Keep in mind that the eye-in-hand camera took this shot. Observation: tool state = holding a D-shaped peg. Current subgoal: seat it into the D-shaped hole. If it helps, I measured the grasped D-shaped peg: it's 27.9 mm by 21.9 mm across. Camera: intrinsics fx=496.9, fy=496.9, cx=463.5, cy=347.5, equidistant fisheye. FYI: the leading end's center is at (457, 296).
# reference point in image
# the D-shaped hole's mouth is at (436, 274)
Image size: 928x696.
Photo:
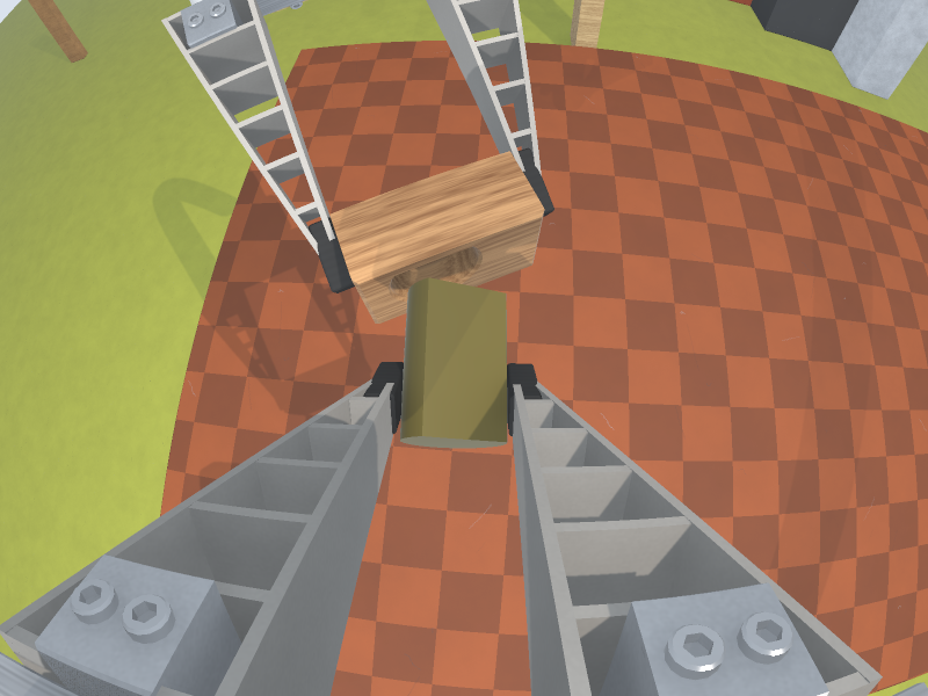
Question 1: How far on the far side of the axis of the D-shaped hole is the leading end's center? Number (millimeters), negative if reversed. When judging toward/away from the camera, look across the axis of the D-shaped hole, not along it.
-4.4
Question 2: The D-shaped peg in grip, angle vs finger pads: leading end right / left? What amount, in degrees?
0°
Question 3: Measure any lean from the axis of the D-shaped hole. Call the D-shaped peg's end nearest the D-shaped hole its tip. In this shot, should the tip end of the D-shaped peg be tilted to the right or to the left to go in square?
It should be tilted to the left.
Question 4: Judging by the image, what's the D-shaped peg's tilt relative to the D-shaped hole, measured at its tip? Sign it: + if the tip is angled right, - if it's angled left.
23°
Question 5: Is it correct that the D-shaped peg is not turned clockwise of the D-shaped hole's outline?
No
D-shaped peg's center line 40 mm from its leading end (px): (453, 438)
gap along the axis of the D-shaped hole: 10.8 mm
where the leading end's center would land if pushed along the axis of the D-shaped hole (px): (443, 264)
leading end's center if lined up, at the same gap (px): (449, 305)
